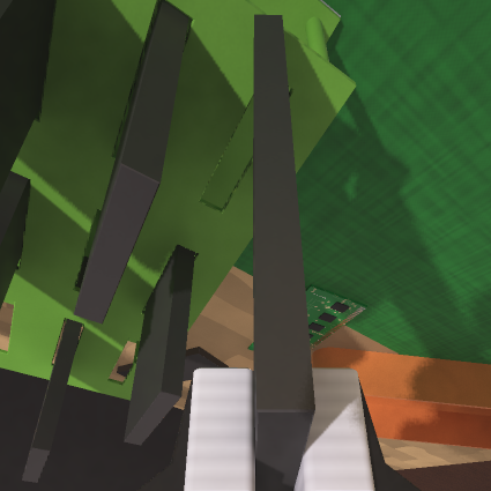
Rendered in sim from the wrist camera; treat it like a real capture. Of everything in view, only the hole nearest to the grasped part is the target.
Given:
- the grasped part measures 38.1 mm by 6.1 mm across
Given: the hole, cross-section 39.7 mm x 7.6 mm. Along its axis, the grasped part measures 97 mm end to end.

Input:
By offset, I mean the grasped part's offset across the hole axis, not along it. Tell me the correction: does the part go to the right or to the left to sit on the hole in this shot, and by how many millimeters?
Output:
To the left, 7 millimeters
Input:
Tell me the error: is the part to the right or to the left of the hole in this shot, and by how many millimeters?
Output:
To the right, 7 millimeters
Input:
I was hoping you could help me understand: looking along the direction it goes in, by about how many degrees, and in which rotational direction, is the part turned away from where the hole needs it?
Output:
29° counterclockwise
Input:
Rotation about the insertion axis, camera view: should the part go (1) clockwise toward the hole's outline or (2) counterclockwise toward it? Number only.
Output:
1
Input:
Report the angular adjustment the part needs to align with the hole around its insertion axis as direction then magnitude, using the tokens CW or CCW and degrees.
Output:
CW 29
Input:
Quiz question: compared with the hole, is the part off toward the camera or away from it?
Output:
Toward it
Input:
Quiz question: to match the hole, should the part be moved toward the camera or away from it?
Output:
Away from it
